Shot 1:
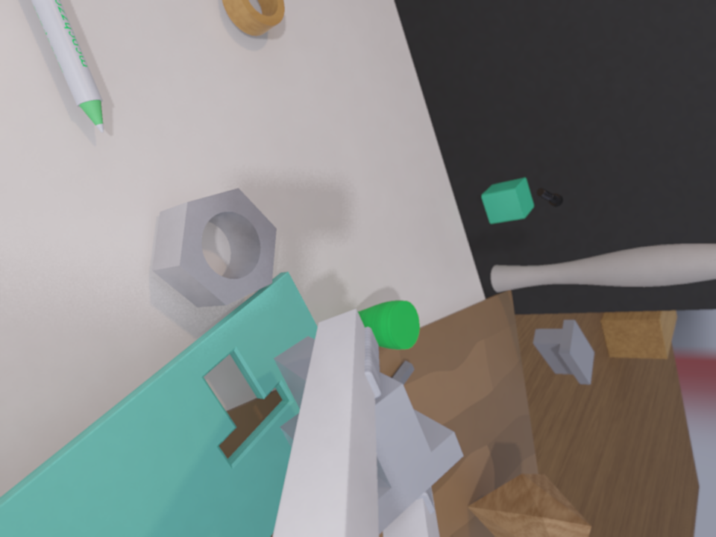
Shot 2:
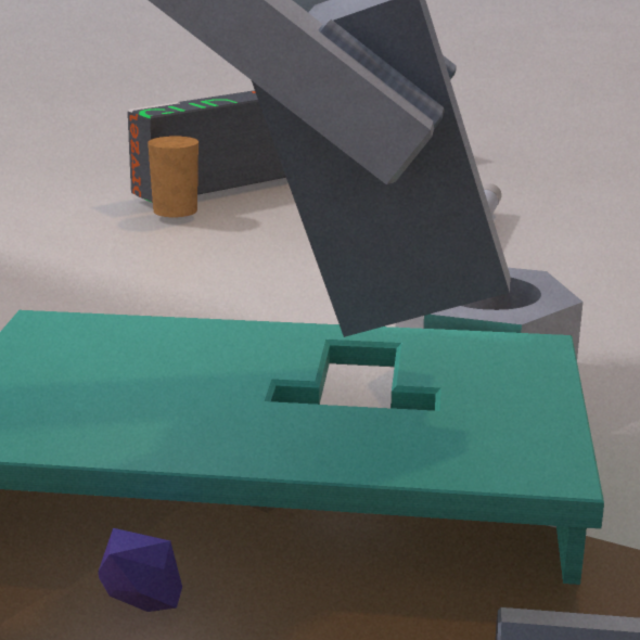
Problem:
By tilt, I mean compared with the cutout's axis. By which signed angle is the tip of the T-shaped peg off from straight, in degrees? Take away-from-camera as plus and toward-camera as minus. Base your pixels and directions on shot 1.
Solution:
+13°
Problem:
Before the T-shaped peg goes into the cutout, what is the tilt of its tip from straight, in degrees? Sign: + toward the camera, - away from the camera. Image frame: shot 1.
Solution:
-13°
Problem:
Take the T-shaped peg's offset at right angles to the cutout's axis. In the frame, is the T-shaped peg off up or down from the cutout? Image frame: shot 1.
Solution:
up
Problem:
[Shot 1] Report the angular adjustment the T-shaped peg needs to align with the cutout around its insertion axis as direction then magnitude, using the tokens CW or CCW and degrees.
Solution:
CCW 3
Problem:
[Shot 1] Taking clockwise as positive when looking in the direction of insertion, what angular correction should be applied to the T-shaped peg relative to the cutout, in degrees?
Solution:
-3°
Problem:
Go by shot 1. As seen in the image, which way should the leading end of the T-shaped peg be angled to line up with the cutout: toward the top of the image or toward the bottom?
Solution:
bottom
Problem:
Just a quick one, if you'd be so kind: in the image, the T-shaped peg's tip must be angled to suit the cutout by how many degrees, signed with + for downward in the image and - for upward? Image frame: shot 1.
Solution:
+15°
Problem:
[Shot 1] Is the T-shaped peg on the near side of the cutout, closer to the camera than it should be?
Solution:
No
